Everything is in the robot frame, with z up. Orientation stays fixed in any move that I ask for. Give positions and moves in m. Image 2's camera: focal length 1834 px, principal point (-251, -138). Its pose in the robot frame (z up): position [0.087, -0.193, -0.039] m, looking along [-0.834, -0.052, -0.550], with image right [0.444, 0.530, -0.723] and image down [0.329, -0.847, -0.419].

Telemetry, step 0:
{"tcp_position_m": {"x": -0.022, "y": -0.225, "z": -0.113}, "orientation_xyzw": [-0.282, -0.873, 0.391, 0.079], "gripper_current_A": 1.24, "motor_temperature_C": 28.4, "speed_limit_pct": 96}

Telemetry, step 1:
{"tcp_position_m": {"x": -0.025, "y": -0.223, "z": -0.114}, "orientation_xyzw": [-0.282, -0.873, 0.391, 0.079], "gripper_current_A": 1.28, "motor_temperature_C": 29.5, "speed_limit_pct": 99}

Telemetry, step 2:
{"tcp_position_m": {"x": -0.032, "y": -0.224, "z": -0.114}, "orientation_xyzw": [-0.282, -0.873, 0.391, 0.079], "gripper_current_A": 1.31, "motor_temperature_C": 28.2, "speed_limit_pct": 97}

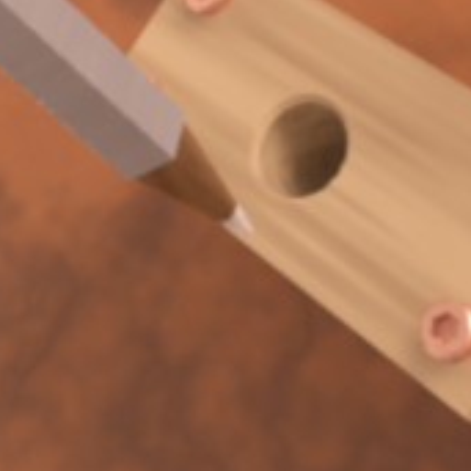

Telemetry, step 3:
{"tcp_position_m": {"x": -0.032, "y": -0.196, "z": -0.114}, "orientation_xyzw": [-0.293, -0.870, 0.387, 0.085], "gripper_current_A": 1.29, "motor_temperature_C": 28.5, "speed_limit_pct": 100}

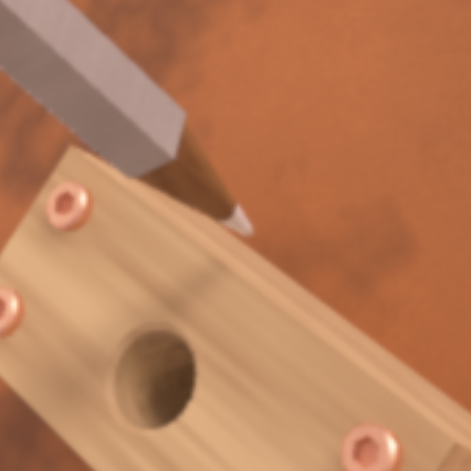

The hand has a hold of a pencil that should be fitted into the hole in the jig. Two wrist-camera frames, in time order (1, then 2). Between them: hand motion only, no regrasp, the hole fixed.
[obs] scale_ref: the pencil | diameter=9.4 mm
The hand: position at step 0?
{"x": -0.022, "y": -0.225, "z": -0.113}
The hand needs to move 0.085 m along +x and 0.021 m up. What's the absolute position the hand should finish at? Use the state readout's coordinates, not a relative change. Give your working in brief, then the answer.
Now at {"x": -0.032, "y": -0.196, "z": -0.114}
Move by {"x": 0.085, "y": 0.000, "z": 0.021}
x: -0.032 + 0.085 = 0.053
y: -0.196 + 0.000 = -0.196
z: -0.114 + 0.021 = -0.093
Answer: {"x": 0.053, "y": -0.196, "z": -0.093}
